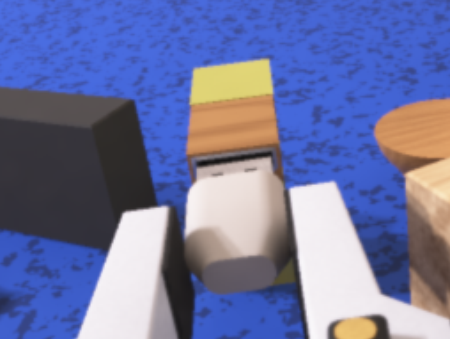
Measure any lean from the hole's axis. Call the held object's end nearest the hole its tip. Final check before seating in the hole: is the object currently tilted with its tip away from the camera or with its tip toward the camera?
It is tilted with its tip 1.9° toward the camera.
